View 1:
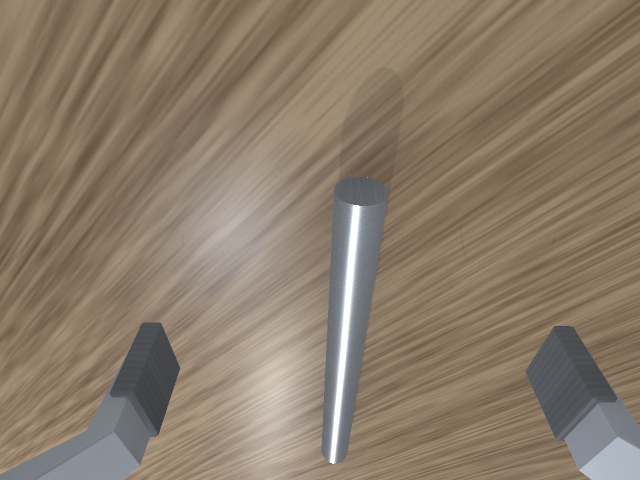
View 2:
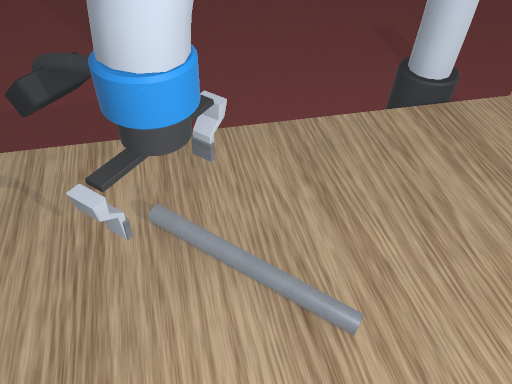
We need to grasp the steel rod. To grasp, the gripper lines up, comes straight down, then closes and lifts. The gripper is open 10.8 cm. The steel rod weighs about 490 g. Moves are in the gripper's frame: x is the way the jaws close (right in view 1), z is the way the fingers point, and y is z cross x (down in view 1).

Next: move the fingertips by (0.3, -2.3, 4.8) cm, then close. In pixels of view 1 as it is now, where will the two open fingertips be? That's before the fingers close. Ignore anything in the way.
(205, 191) and (510, 193)

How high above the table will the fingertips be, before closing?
0.9 cm

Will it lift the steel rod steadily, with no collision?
No

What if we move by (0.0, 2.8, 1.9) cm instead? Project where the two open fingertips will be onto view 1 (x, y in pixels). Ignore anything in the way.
(205, 346) and (488, 348)

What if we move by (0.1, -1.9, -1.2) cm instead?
(142, 343) and (594, 348)
